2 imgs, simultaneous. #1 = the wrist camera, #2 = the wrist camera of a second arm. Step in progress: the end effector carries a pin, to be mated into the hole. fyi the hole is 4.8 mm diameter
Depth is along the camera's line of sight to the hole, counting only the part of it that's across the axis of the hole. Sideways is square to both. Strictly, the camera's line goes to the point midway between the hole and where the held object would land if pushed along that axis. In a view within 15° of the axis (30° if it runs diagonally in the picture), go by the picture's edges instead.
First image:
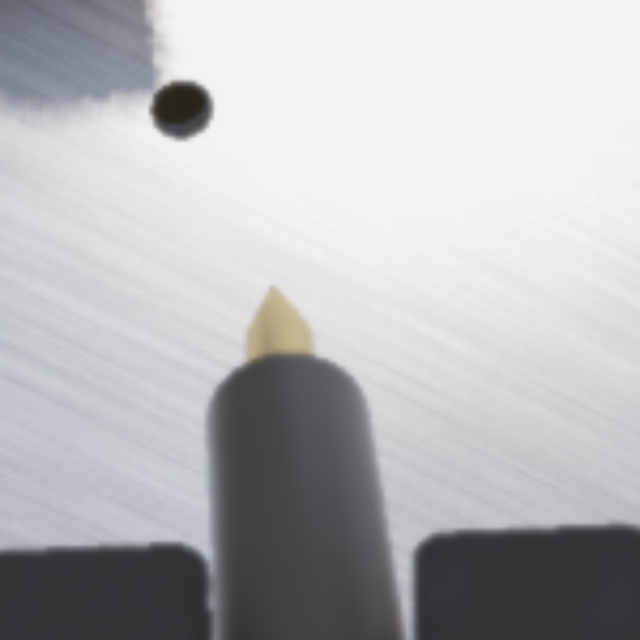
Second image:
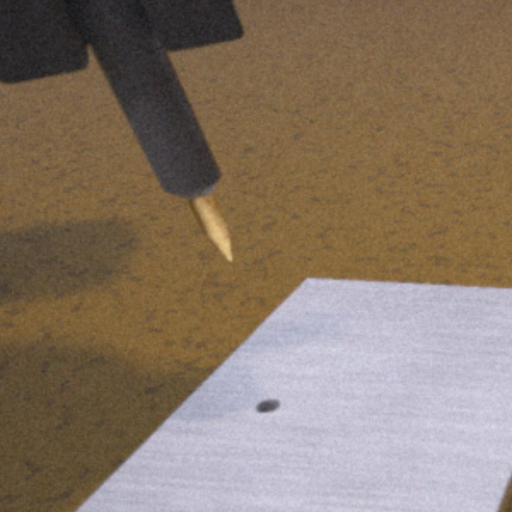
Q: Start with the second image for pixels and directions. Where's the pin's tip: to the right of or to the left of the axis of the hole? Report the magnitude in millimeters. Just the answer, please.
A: 2.2 mm right

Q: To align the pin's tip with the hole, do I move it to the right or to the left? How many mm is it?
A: 2.2 mm left

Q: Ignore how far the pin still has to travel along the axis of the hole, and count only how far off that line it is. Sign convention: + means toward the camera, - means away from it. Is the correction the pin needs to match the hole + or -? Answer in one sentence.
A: The correction is -.

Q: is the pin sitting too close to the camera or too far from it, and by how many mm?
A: too close to the camera, 1.8 mm

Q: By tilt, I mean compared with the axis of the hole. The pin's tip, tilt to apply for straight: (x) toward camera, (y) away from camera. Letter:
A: x

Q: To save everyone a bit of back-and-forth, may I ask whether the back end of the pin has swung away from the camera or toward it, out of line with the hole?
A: Toward
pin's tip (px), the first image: (273, 289)
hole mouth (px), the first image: (182, 109)
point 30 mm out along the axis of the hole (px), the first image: (233, 258)
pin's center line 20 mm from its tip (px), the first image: (292, 470)
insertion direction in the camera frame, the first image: [-0.01, -0.40, 0.92]
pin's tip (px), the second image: (230, 260)
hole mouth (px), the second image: (267, 406)
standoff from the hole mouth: 31.3 mm
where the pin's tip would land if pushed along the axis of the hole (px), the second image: (281, 407)
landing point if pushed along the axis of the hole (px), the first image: (213, 129)
